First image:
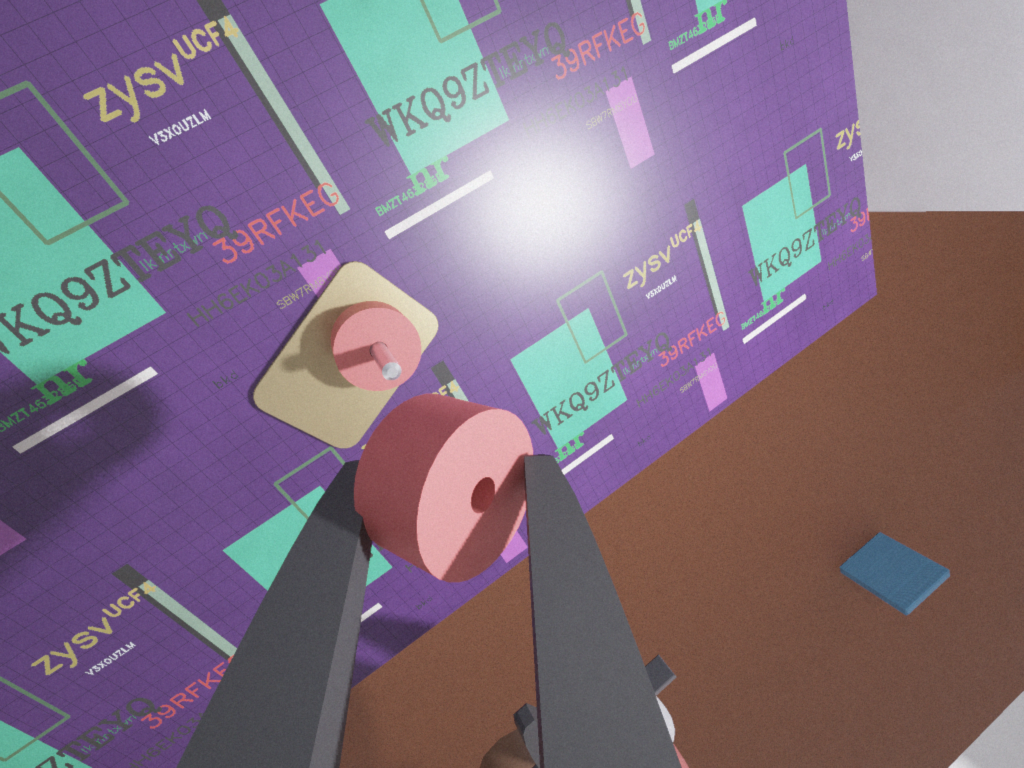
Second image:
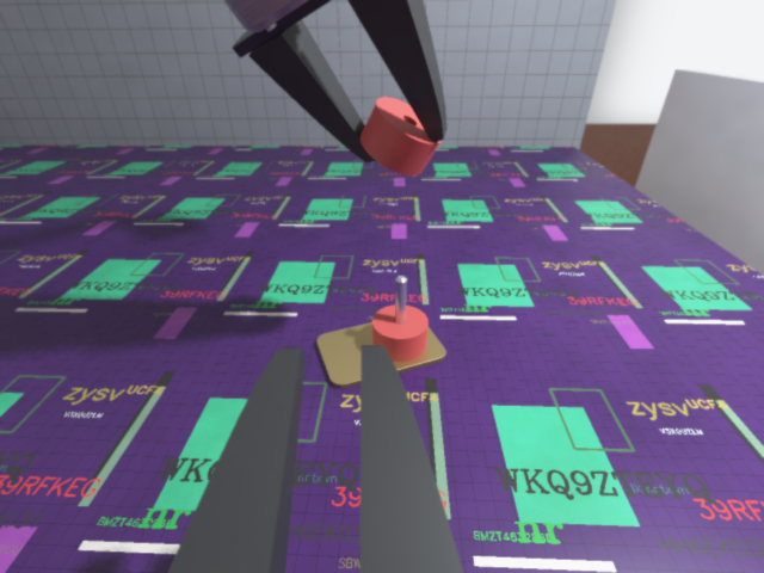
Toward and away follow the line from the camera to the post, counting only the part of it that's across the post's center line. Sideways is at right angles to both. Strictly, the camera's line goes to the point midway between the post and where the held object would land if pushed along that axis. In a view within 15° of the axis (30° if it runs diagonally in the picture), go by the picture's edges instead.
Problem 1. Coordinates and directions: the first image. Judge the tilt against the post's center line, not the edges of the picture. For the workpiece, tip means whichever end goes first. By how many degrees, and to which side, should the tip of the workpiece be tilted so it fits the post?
29° to the right
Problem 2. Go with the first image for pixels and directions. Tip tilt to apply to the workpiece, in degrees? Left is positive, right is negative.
-29°
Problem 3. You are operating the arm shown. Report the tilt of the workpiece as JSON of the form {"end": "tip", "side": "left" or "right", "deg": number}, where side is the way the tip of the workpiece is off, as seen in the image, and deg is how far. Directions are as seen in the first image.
{"end": "tip", "side": "left", "deg": 29}
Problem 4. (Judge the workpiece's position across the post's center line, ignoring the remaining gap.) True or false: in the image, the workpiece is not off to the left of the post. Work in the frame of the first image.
False
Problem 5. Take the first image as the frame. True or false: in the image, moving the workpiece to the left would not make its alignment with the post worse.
False
